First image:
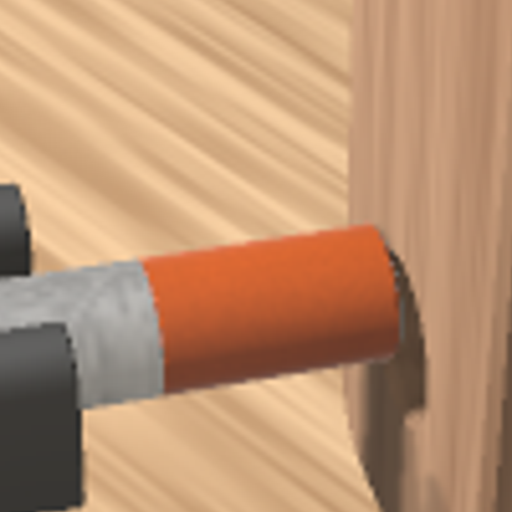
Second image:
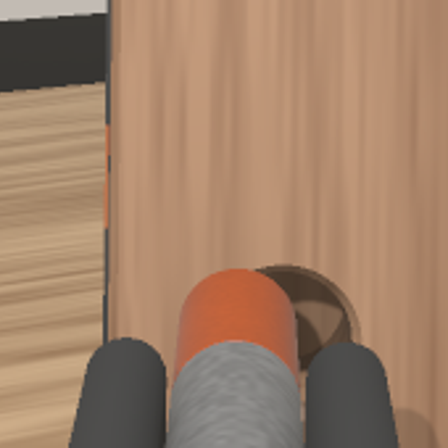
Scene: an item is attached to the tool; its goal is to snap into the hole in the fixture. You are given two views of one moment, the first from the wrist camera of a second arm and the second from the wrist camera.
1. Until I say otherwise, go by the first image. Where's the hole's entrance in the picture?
(400, 339)
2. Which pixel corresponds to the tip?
(384, 290)
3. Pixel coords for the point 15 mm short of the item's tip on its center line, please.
(194, 321)
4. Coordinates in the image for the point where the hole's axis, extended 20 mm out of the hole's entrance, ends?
(144, 381)
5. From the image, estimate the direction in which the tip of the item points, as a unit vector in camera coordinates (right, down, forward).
[0.95, -0.18, 0.25]
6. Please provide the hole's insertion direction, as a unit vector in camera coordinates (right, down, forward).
[0.95, -0.18, 0.25]
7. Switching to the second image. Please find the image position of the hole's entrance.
(282, 343)
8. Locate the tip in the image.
(237, 325)
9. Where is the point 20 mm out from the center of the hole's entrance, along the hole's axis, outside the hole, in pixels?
(286, 433)
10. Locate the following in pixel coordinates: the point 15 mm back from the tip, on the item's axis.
(236, 389)
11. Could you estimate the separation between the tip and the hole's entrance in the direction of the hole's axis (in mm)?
0.2
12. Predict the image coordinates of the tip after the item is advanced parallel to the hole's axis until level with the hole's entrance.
(237, 325)
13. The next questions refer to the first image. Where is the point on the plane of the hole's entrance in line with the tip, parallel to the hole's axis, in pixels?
(385, 290)
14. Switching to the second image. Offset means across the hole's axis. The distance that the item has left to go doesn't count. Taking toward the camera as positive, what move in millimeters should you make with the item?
-1.7 mm
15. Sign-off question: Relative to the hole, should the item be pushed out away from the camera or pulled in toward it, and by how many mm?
Out away from the camera, 1.7 mm
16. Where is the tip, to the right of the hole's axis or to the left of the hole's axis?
Left
